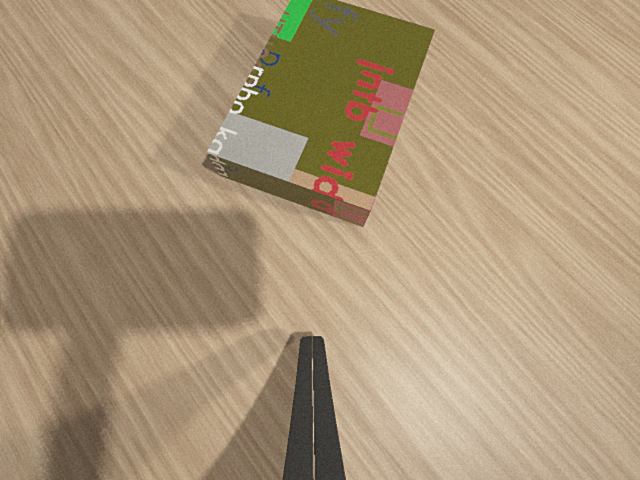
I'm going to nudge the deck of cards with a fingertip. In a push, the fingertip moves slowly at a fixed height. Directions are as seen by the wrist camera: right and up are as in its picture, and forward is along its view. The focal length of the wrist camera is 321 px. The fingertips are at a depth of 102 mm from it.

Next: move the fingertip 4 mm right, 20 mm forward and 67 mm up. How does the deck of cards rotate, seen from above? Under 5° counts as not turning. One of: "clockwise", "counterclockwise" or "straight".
straight
